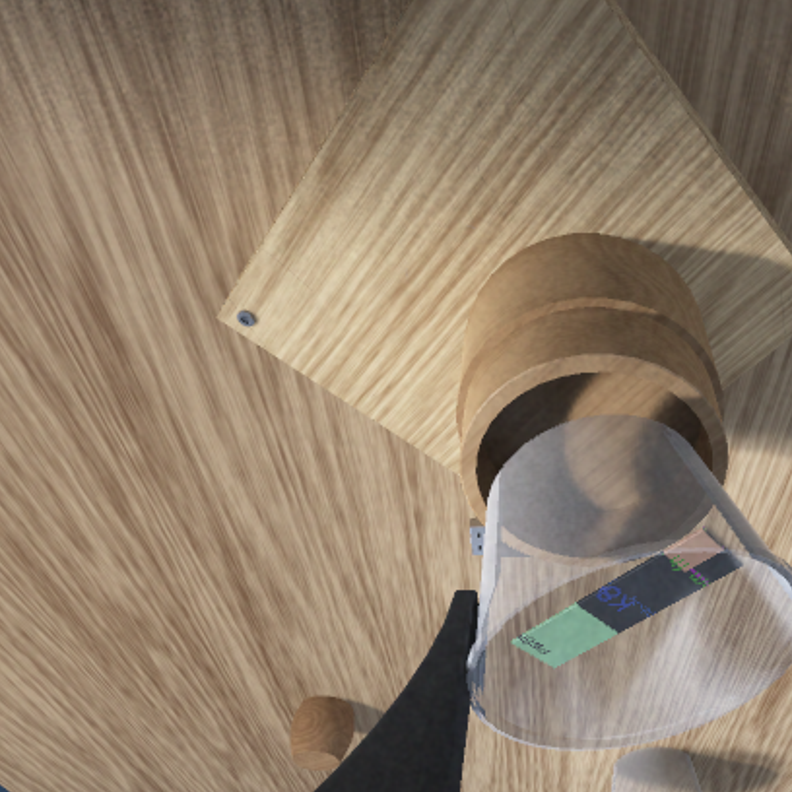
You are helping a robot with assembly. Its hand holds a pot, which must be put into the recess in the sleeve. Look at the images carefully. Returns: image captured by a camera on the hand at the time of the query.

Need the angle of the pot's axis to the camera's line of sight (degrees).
45.8 deg
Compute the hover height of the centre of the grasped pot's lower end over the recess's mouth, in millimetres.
8.1 mm
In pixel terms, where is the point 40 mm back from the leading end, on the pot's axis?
(637, 644)
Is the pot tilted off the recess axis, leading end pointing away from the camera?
no
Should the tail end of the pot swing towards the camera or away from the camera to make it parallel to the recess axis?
towards
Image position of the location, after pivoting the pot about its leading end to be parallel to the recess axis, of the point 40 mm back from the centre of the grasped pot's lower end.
(607, 643)
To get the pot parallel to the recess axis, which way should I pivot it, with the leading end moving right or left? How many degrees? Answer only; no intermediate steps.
right, 8.4 deg
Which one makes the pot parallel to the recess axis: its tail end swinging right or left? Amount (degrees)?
left, 8.4 deg
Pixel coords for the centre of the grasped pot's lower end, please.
(596, 505)
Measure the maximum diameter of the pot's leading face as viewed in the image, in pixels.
220 px
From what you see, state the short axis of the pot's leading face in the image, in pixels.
156 px
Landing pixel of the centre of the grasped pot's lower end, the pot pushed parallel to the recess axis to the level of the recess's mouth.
(595, 482)
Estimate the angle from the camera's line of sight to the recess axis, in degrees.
40.5 deg
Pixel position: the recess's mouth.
(595, 477)
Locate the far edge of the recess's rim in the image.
(601, 557)
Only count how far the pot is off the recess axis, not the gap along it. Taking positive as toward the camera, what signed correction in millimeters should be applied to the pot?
+1.5 mm
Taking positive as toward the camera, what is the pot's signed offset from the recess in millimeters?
-1.5 mm
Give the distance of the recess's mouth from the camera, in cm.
16.8 cm
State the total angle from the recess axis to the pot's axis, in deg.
8.8 deg
